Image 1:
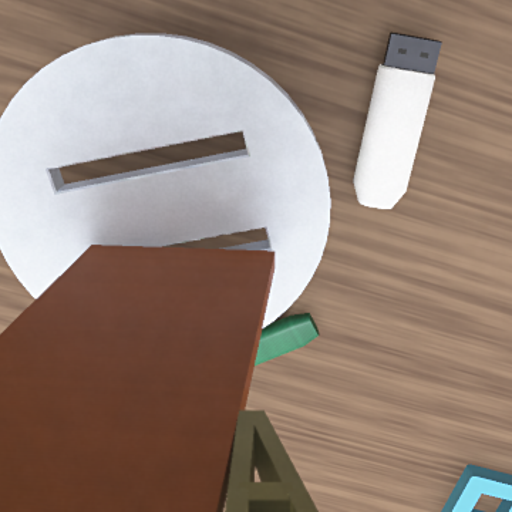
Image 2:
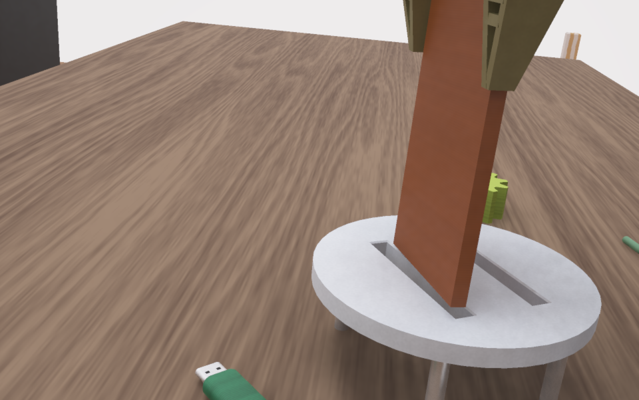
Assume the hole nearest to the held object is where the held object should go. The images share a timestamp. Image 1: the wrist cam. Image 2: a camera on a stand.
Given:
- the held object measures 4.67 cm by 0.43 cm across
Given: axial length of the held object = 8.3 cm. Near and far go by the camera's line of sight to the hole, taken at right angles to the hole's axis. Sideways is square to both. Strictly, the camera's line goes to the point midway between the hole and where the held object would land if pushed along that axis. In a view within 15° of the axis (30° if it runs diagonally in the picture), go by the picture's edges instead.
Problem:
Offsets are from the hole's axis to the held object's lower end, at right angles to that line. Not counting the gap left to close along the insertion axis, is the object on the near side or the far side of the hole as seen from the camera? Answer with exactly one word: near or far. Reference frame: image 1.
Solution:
near
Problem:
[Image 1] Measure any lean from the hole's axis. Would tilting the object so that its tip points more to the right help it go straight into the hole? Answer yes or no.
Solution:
no
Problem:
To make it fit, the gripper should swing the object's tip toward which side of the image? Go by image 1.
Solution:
Left
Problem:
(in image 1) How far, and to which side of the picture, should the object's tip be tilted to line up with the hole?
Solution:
5° to the left
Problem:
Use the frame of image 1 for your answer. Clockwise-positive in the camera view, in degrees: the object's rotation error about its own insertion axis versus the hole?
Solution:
12°
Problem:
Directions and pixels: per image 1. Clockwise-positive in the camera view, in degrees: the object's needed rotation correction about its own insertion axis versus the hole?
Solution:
-12°
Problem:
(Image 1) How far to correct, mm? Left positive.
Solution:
1.8 mm
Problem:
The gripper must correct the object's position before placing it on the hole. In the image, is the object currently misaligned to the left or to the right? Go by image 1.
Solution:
To the right
